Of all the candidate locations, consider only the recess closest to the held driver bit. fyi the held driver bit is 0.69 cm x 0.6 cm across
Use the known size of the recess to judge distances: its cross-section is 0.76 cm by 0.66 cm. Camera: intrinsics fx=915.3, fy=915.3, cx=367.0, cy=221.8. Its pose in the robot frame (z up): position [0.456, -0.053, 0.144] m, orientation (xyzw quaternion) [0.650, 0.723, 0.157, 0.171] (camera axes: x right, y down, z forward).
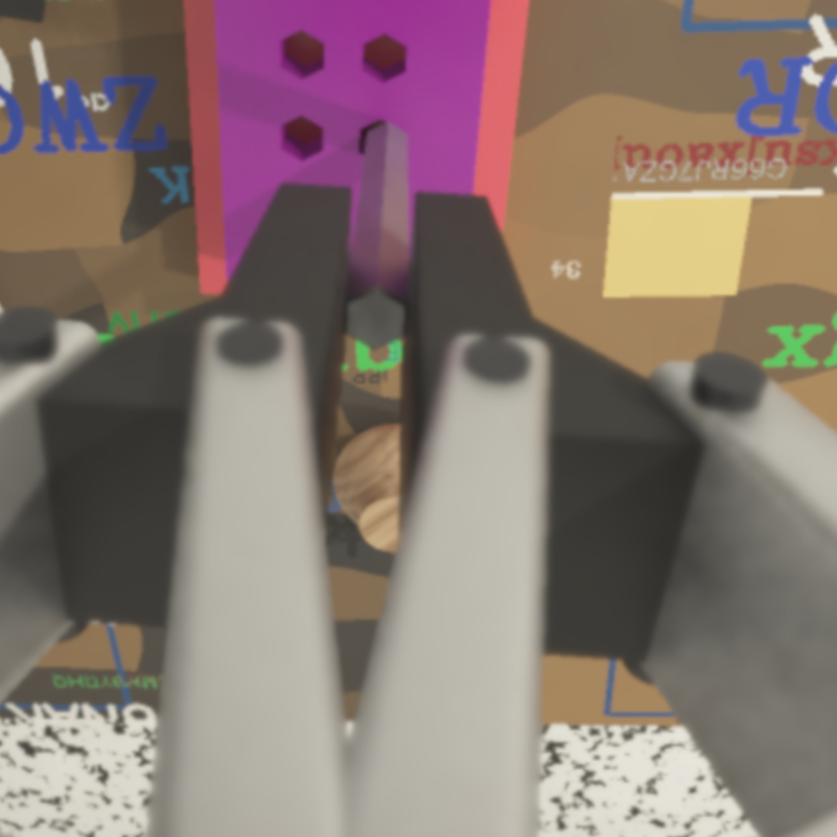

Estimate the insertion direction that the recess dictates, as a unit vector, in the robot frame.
[0.00, 0.00, -1.00]
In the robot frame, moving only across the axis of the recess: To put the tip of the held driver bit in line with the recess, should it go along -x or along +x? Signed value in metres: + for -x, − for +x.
-0.0001
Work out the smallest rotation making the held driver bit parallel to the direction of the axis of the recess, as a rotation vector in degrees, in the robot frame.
[0, 5, 0]
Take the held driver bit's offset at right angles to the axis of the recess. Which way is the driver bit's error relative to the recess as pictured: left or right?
Right
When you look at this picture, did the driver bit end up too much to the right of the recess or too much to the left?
right
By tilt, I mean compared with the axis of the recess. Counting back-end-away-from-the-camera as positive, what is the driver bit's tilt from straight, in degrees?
-5 degrees
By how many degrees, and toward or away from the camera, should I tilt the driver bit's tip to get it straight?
5 degrees, toward the camera.
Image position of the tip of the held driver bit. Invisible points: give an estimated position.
(386, 143)
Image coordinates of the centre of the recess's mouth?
(380, 142)
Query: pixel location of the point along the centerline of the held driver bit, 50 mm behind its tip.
(377, 281)
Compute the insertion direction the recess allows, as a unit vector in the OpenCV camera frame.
[0.04, -0.45, 0.89]
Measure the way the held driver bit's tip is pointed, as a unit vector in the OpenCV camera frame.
[0.04, -0.36, 0.93]
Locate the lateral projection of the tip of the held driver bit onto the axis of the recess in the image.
(380, 143)
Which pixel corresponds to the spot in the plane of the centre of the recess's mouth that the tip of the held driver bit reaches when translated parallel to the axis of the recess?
(386, 142)
